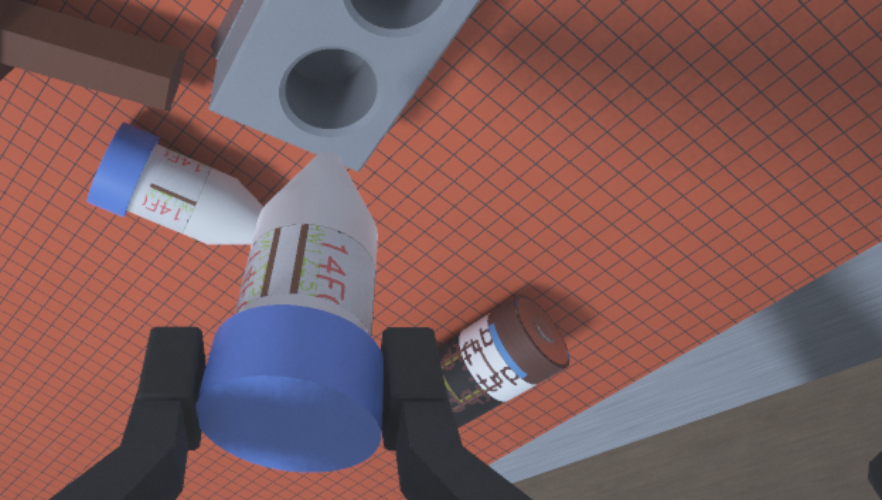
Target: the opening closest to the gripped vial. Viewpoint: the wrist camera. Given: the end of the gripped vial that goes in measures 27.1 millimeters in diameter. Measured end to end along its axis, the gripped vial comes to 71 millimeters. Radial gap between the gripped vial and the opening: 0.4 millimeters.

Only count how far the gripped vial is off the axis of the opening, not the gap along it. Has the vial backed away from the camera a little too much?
No

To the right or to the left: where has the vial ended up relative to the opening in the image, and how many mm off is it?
To the left, 3 mm

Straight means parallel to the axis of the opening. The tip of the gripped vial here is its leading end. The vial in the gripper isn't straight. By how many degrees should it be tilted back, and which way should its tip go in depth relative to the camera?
4°, tip away from the camera

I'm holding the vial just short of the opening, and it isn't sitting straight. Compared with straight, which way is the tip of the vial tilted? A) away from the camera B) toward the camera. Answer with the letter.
B

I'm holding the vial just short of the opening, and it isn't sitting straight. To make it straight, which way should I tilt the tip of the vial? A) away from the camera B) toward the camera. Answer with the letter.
A

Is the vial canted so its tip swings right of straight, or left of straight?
Right

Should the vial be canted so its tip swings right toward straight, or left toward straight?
Left

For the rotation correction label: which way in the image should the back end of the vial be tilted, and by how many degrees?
Right, 9°
